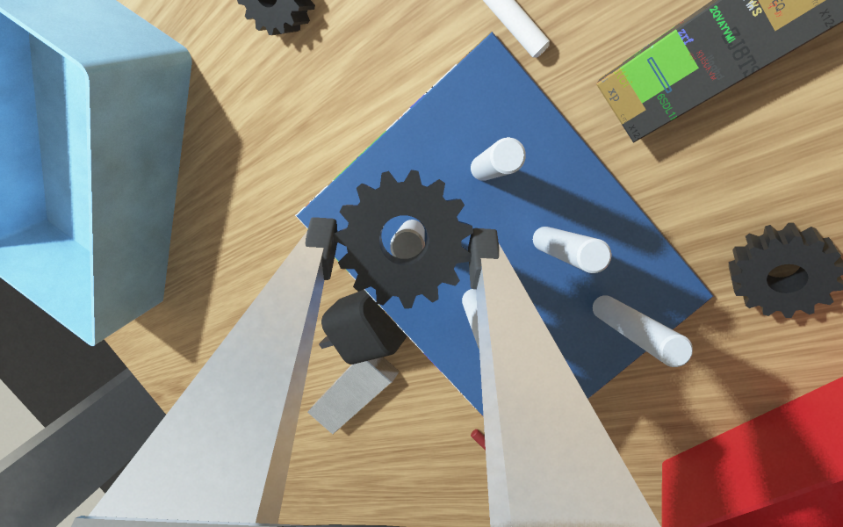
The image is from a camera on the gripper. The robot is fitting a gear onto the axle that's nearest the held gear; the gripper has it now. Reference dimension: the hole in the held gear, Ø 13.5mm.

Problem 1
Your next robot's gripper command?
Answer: Tilt the gear's rear end 2.1° left, pivoting on its leading end. Shift the gear 4.0 mm down in the image. Then guide it straight on.
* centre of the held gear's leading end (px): [404, 236]
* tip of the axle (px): [407, 246]
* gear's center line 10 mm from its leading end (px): [404, 239]
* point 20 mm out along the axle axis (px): [404, 254]
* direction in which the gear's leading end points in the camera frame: [-0.03, -0.14, 0.99]

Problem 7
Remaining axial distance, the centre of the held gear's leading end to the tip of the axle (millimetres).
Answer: Can't tell exactly from nearly end-on: roughly 4 to 21 mm. A side view would help.
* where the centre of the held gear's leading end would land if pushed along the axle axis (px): [405, 234]
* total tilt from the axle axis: 2.1°
